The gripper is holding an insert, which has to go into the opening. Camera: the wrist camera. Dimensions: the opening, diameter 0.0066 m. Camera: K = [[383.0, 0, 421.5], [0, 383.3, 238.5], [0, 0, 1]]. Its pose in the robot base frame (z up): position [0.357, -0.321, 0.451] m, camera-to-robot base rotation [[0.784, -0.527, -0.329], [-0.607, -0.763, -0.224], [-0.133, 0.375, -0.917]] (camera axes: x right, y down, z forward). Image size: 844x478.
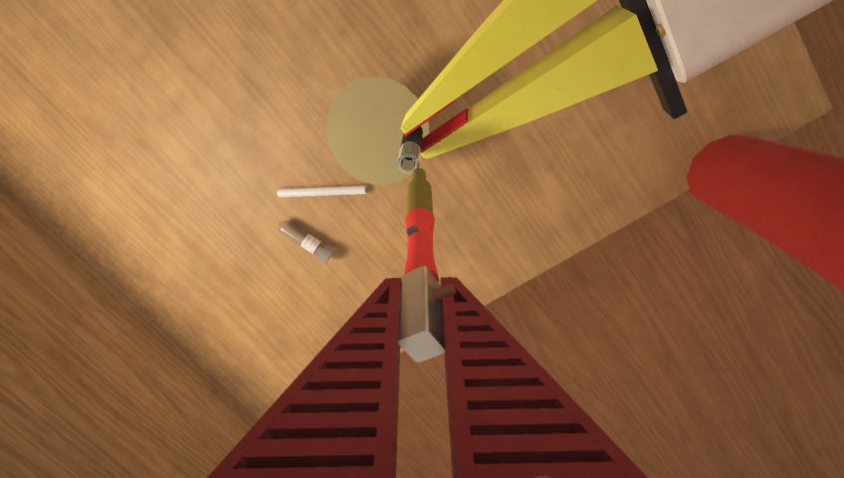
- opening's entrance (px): (408, 164)
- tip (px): (419, 174)
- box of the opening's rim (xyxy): [400, 157, 415, 171]
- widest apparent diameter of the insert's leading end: 14 px
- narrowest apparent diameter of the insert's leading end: 13 px
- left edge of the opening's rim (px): (400, 163)
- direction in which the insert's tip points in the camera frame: [-0.01, -0.60, 0.80]
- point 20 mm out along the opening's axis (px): (404, 185)
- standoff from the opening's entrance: 0.3 mm
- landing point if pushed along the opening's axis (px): (419, 173)
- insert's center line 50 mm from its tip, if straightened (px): (412, 237)

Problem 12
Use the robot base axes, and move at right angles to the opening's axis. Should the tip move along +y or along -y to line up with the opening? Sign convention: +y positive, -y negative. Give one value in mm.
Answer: 6.4

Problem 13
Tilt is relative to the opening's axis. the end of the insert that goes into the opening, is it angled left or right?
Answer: left

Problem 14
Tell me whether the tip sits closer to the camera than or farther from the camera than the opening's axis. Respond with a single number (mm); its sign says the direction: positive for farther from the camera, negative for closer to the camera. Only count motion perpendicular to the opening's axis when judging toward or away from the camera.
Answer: 3.8

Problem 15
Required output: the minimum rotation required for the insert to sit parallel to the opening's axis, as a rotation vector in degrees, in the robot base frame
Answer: [-3, -2, -1]
